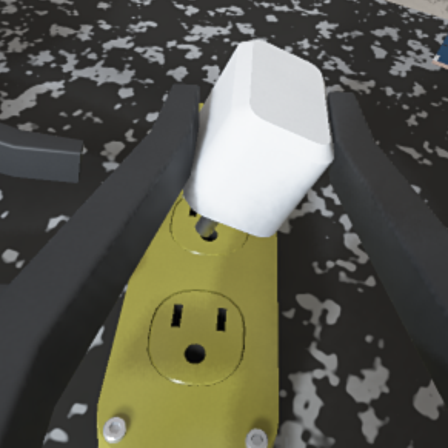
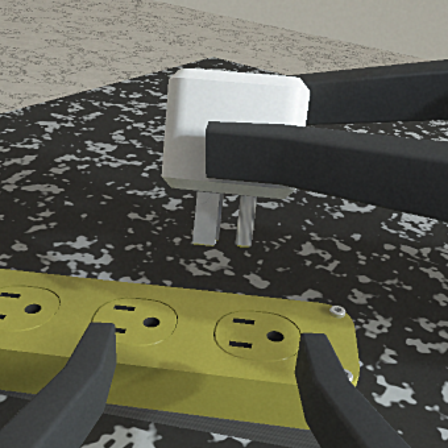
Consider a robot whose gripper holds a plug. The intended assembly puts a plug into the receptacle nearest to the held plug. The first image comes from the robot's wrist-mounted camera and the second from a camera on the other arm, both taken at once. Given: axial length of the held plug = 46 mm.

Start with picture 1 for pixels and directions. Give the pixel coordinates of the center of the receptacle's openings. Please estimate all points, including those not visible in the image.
x=197, y=333
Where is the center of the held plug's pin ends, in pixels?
x=204, y=213
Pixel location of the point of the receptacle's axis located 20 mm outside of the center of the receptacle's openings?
x=201, y=287
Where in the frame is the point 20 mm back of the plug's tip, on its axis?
x=238, y=163
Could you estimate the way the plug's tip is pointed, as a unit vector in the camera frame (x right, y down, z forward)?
[-0.46, 0.74, 0.49]
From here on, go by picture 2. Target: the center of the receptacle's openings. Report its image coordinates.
x=257, y=334
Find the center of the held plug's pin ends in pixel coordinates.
x=223, y=244
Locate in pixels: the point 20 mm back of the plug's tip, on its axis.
x=230, y=174
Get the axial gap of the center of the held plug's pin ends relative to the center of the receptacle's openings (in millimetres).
33.2
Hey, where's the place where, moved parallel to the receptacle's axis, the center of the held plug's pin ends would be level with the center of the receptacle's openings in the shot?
x=217, y=332
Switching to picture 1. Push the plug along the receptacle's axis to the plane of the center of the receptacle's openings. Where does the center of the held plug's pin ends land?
x=197, y=292
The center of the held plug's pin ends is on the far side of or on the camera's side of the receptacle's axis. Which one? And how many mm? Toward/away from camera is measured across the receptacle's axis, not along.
13.2 mm to the far side
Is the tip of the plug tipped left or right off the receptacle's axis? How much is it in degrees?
21 degrees left
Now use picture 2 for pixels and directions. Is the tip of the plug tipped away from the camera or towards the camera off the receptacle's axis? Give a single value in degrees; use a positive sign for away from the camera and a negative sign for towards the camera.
-21
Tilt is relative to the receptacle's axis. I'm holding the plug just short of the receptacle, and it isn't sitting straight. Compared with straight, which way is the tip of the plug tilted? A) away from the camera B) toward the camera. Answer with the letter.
B
